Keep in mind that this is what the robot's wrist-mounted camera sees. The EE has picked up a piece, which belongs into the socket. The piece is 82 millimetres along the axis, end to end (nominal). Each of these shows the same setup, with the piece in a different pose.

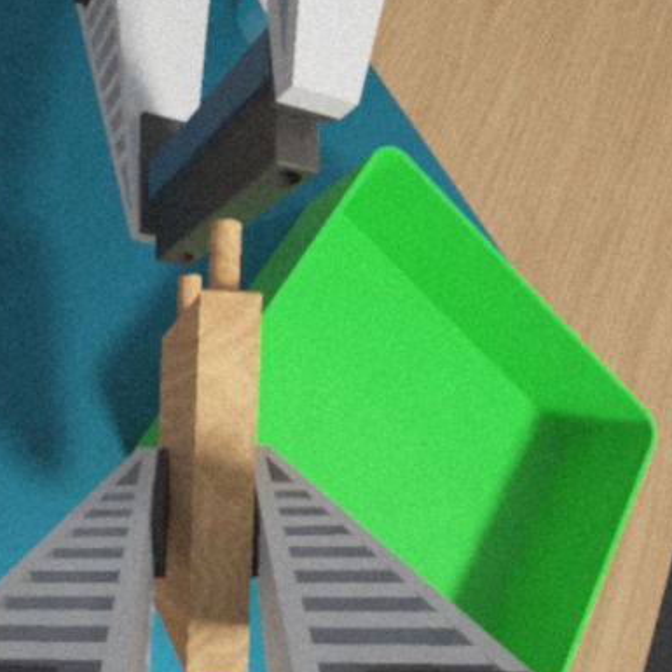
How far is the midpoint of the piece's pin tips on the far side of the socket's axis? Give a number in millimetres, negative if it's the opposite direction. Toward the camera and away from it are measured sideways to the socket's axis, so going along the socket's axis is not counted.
7.1

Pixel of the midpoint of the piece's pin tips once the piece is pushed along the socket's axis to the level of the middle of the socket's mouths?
(205, 238)

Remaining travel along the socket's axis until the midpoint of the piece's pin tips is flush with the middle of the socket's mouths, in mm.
3.1 mm

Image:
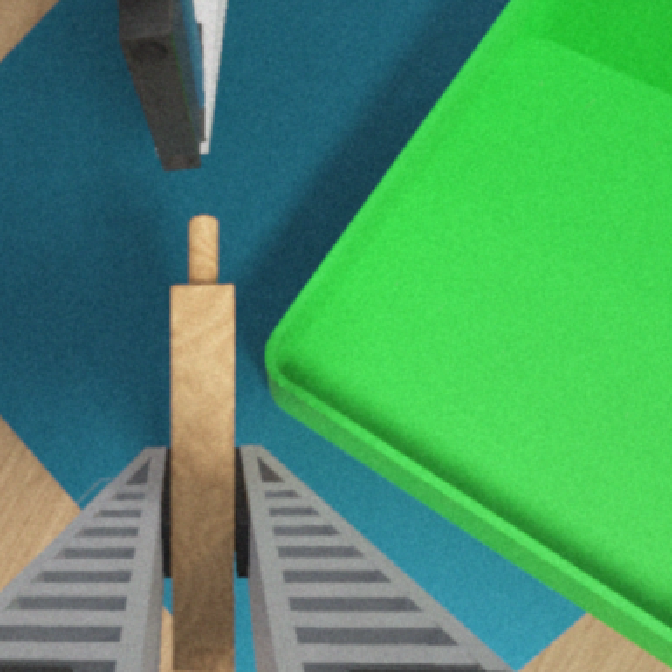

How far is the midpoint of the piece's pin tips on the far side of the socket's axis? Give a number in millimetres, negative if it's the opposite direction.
10.5

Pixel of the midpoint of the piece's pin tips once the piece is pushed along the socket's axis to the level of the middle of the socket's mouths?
(201, 139)

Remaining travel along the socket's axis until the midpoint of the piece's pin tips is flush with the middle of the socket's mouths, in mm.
25.7 mm

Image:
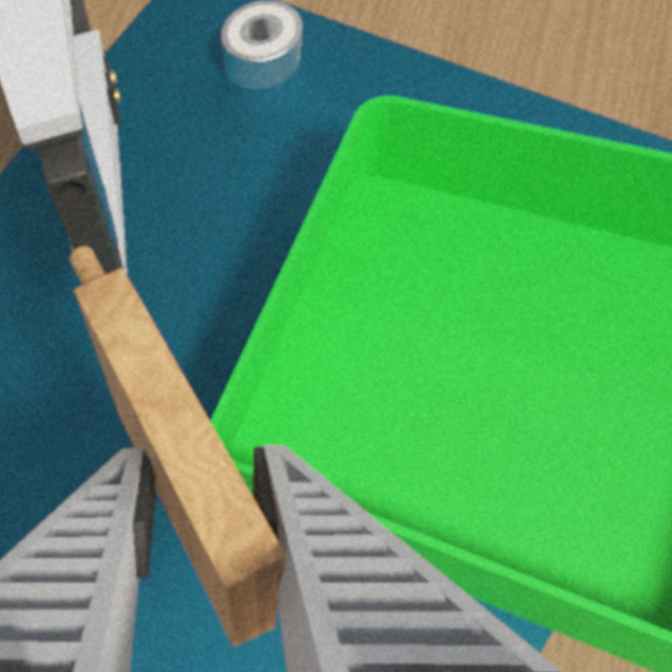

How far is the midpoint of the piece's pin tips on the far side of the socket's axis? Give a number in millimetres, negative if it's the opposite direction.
5.8

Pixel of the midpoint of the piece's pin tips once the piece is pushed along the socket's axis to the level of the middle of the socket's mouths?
(87, 258)

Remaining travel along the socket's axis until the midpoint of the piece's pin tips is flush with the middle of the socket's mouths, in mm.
15.6 mm

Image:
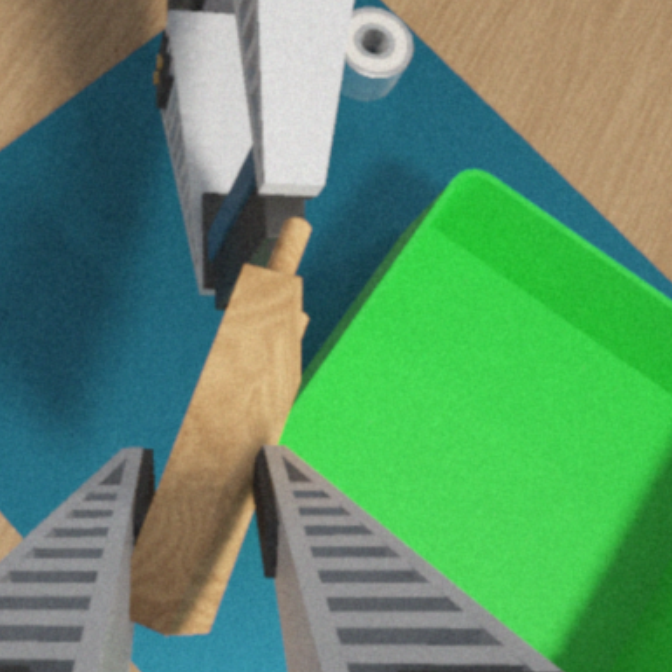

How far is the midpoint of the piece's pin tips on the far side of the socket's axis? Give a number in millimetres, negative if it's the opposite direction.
-17.5

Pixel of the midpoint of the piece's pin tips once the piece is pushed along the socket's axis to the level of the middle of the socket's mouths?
(297, 247)

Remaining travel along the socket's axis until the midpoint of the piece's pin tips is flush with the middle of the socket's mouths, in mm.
6.4 mm

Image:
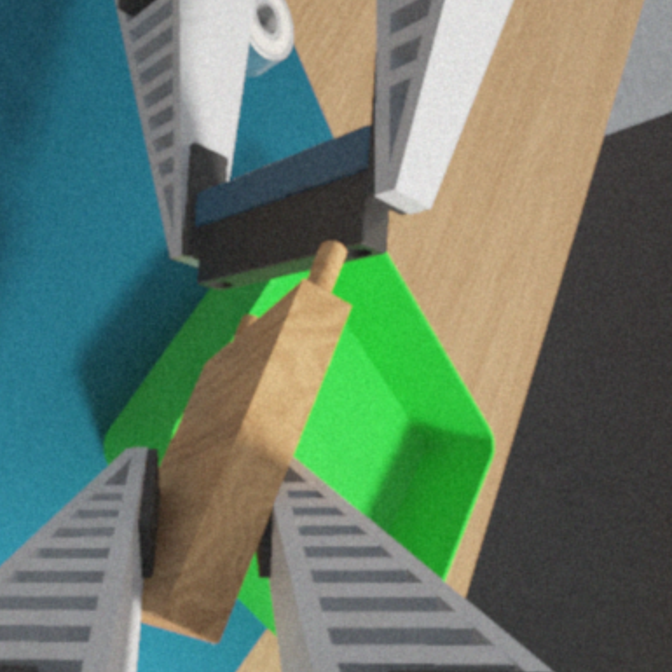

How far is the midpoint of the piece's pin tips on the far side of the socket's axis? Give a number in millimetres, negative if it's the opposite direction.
-1.6

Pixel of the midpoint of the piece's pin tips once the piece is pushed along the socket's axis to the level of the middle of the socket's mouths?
(289, 268)

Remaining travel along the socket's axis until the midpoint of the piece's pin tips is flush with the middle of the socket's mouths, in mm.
4.5 mm

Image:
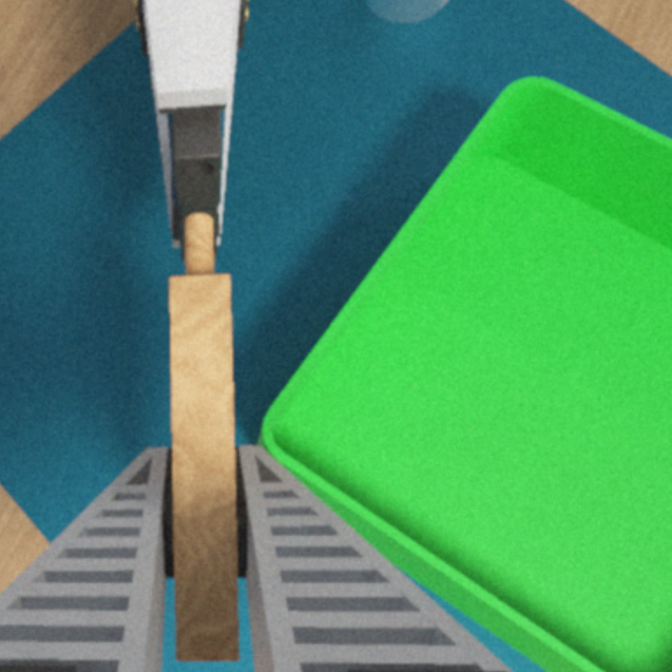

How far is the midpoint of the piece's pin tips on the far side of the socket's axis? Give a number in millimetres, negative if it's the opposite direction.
0.0

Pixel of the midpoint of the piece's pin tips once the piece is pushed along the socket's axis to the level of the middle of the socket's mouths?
(198, 217)

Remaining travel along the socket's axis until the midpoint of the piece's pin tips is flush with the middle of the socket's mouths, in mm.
9.9 mm

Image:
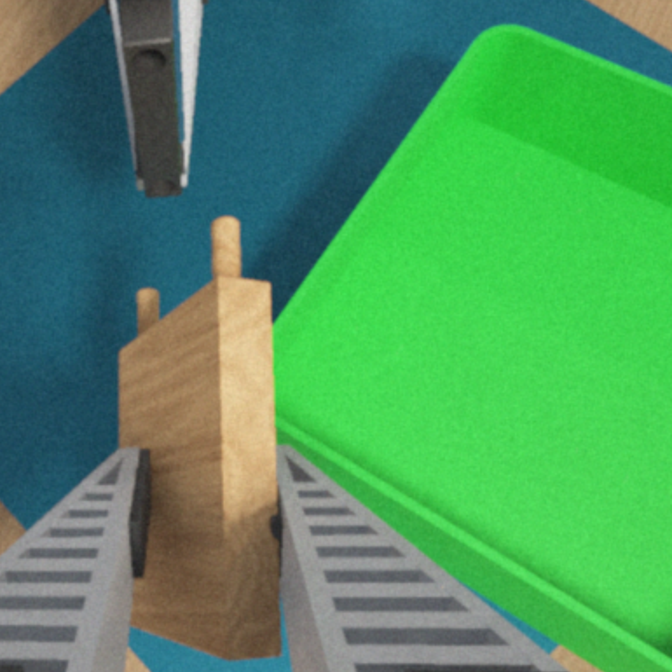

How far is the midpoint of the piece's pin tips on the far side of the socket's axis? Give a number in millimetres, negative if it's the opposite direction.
12.9

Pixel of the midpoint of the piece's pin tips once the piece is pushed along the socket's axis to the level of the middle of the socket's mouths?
(177, 168)

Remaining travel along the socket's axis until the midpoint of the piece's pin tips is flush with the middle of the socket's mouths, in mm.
23.0 mm

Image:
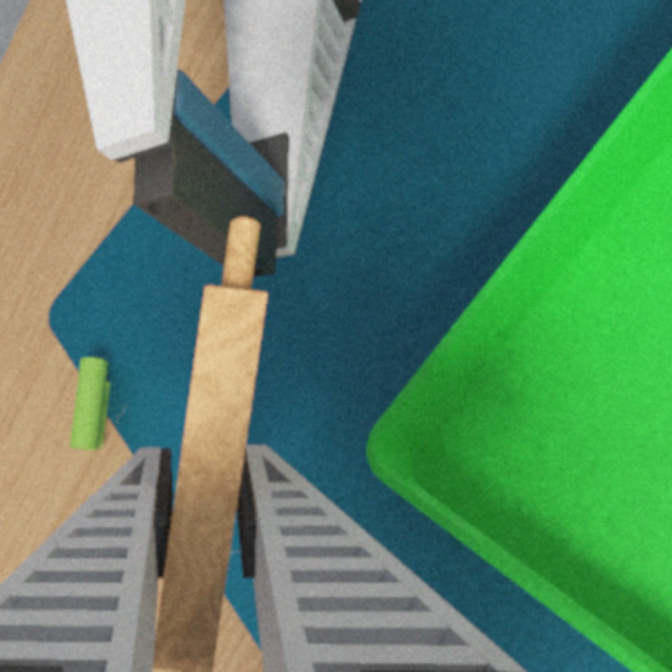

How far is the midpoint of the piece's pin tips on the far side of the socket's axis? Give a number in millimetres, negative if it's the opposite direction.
-3.0

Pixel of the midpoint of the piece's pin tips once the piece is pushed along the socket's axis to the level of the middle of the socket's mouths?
(240, 238)

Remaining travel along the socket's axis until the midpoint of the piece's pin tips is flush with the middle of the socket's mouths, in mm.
3.6 mm
